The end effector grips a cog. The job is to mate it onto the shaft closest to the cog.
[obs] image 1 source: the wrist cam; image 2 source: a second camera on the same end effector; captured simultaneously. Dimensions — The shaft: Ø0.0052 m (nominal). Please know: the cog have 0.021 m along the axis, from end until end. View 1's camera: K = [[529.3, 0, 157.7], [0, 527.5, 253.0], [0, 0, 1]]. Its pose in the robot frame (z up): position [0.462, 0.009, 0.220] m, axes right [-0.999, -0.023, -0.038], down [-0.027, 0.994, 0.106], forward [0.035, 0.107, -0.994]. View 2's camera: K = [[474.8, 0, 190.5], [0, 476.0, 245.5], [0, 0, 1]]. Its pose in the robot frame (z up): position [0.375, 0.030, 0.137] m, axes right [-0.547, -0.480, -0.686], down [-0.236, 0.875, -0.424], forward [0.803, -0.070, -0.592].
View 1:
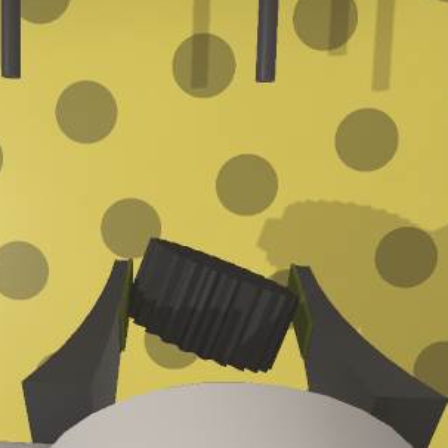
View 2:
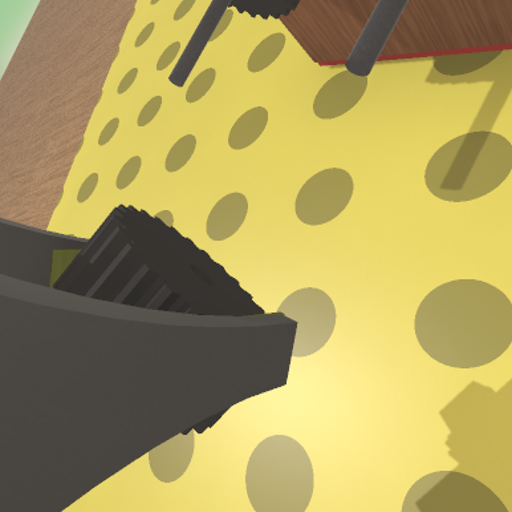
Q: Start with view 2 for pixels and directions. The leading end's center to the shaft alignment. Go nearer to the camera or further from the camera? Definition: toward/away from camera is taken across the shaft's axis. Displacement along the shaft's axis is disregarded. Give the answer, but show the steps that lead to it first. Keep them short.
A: View 2: leading end at (201, 274), shaft at (357, 67)
View 1: leading end at (224, 266), shaft at (265, 80)
Let g be the gap along the axis, d the offset away from view 2's camera, and s the offset to the right in view 2
s ≈ -7.7 mm
In view 2 it looks 45.6 mm out along the axis: 0.86 g + 0.5 d + 0.02 s = 45.6
In view 1 it looks -8.6 mm across the axis (right is positive): -0.84 d + 0.54 s = -8.6
Solving: g = 50.1 mm, d = 5.3 mm
Final answer: nearer
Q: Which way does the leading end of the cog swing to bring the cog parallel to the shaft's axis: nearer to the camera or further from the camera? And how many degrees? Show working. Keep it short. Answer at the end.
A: If it were straight, the cog would be seen about 88° from end-on
It's seen about 103° from end-on
Its tail end leans 103 - 88 = 15° further from the camera, so its leading end points nearer to the camera
Final answer: further, 15°
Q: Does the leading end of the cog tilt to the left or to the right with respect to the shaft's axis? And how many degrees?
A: right, 13°
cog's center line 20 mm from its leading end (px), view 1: (197, 333)
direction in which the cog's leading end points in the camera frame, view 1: [0.36, -0.93, -0.11]
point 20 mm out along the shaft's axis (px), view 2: (310, 156)
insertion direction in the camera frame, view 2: [0.48, -0.87, 0.07]
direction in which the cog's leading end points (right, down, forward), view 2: [0.64, -0.74, -0.20]
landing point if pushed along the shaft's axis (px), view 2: (316, 63)
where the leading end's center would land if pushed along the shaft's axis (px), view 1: (231, 78)
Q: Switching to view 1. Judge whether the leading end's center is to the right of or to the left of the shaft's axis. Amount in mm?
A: left, 8.7 mm
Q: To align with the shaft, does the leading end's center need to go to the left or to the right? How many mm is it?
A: right, 8.7 mm
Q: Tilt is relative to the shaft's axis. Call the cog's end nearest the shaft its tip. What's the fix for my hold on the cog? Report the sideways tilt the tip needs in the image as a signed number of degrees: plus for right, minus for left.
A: -19°
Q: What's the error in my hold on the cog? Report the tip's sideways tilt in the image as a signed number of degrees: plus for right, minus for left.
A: 19°
